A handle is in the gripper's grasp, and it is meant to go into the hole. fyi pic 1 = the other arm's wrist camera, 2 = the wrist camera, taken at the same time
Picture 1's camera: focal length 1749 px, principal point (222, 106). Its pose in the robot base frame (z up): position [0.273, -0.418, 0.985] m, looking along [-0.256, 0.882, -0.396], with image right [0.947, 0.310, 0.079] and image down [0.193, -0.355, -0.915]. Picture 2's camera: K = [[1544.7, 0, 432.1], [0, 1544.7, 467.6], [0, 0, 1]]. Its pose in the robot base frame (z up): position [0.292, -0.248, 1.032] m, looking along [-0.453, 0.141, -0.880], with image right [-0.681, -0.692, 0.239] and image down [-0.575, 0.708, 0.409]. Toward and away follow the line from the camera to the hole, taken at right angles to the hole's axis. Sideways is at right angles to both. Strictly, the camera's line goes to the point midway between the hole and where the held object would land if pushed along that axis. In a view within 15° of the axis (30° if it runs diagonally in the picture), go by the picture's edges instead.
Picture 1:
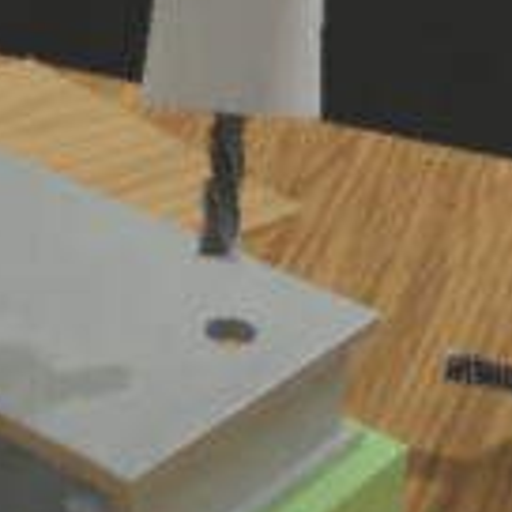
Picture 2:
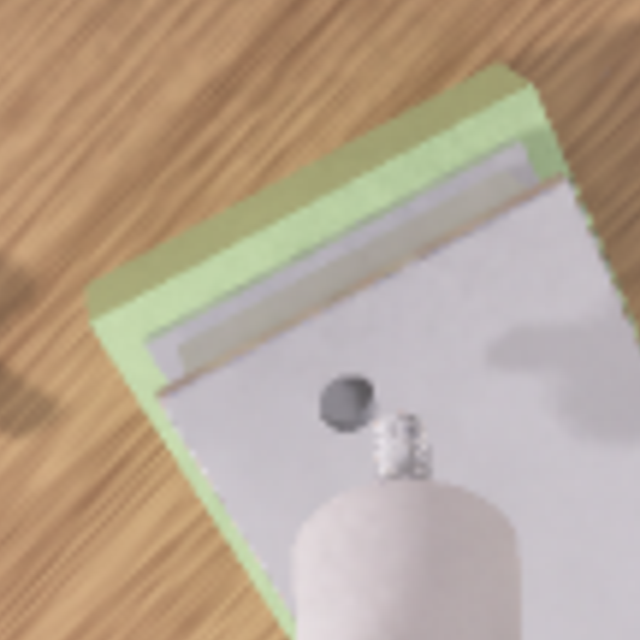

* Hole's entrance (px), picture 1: (229, 331)
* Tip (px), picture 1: (218, 258)
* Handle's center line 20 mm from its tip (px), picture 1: (230, 106)
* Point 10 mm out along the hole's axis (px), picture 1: (236, 266)
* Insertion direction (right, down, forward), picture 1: [-0.08, 0.91, 0.40]
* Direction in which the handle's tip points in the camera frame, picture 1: [-0.08, 1.00, 0.01]
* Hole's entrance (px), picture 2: (349, 403)
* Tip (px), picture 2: (401, 430)
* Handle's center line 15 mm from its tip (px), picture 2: (405, 528)
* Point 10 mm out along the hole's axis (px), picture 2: (365, 436)
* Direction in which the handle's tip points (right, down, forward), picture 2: [-0.04, -0.71, 0.70]
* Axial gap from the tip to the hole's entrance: 12.5 mm
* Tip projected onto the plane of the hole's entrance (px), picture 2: (378, 390)
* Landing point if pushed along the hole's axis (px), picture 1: (211, 341)
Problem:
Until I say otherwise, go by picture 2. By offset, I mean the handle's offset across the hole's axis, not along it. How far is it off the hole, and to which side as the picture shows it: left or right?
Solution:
3.9 mm to the right
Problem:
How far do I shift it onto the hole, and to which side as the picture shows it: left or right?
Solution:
3.9 mm to the left
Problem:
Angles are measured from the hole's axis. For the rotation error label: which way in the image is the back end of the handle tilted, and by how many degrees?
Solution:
Left, 18°
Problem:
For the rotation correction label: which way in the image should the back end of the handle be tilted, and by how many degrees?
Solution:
Right, 18°
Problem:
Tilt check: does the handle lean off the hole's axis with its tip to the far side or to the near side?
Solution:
Near side
